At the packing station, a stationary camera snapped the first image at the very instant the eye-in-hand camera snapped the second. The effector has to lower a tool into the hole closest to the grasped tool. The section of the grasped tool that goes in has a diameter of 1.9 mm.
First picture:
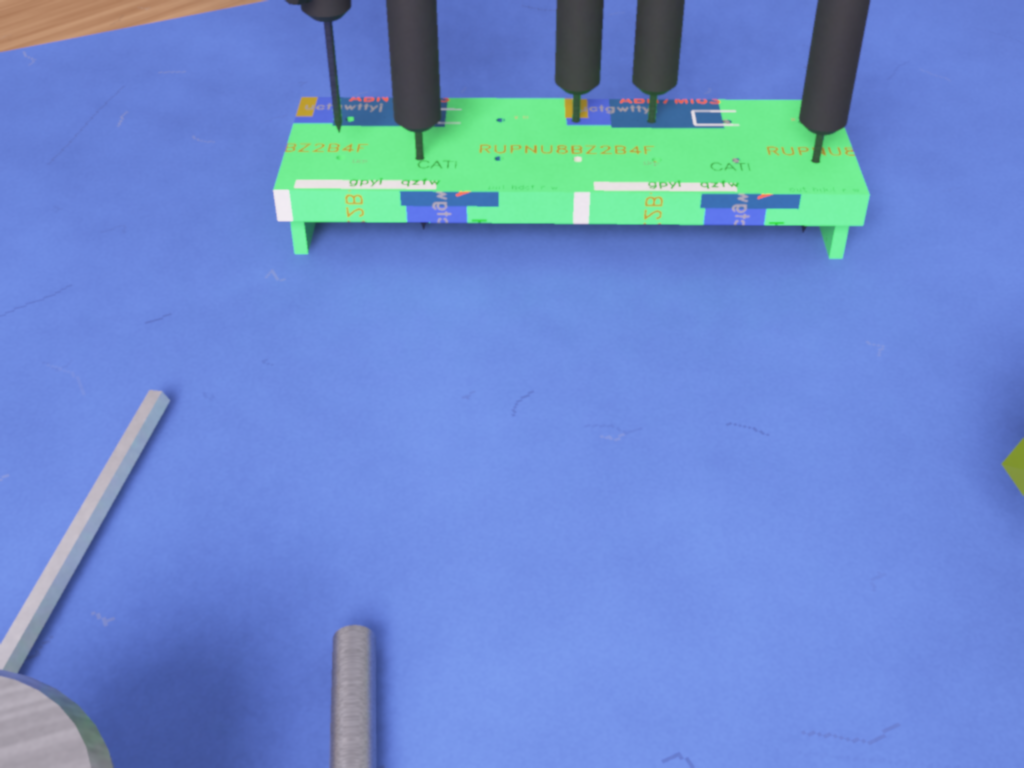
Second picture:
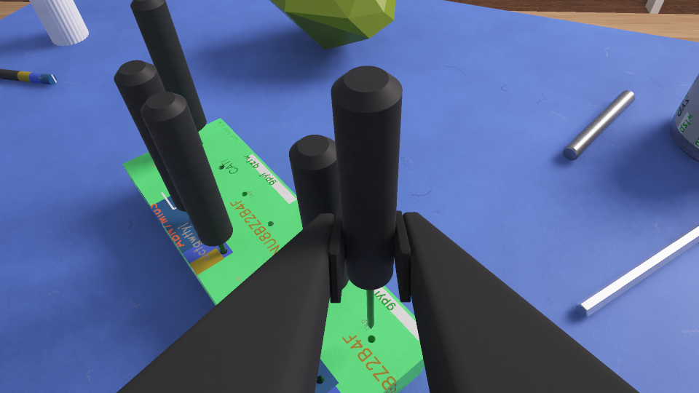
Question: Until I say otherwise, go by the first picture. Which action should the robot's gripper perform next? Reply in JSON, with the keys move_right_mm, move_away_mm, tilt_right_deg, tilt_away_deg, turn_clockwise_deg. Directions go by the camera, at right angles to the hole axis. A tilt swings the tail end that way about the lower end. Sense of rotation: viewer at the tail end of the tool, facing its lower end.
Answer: {"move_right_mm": -0.1, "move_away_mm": 0.0, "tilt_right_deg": 0, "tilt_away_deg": 0, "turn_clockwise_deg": 0}
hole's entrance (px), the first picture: (341, 157)
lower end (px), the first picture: (339, 132)
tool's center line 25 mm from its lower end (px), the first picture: (328, 26)
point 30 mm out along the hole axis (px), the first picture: (328, 32)
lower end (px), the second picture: (370, 328)
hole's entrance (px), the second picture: (371, 339)
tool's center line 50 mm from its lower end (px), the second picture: (368, 210)
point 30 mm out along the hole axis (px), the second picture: (370, 282)
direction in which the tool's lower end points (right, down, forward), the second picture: [0.04, 0.67, 0.74]
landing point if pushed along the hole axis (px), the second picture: (371, 338)
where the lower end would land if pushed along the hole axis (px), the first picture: (341, 157)
